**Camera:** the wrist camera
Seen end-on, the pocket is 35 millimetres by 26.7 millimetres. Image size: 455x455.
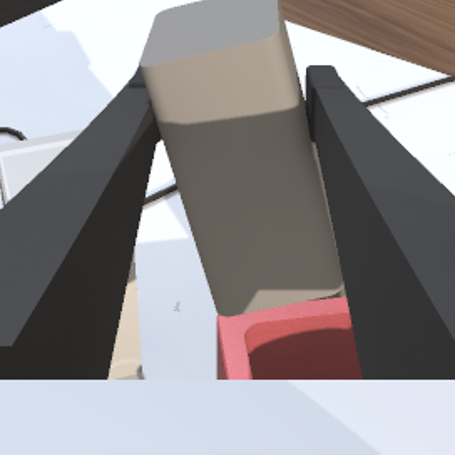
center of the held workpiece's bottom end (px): (278, 257)
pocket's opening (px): (320, 381)
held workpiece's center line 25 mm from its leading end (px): (247, 146)
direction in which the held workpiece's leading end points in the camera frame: [0.25, 0.91, 0.33]
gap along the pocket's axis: 22.7 mm
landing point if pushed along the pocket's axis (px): (275, 340)

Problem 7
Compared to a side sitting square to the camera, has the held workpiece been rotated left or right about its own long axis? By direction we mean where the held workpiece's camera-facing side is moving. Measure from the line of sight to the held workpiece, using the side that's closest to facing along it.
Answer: left

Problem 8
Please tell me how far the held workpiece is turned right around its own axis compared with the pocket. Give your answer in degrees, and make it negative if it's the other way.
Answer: -9

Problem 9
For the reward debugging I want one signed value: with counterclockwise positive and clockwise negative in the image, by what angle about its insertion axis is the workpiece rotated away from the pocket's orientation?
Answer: -9°

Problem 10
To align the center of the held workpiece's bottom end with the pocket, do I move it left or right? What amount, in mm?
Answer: 9.7 mm right

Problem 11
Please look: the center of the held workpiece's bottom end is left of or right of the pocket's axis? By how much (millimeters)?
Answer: 9.7 mm left

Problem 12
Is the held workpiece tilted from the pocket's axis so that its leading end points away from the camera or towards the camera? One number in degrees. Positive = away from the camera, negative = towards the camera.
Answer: -7

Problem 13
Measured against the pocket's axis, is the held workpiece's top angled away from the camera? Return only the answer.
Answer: yes

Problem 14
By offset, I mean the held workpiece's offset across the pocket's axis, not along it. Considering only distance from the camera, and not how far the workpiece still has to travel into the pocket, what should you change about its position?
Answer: Move it closer to the camera

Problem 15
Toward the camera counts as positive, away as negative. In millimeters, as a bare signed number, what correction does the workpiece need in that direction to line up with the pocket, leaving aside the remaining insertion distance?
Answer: 9.8

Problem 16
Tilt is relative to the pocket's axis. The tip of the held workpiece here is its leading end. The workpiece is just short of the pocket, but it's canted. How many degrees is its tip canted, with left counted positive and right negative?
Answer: -16°

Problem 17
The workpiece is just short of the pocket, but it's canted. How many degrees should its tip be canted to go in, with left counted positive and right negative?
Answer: +16°
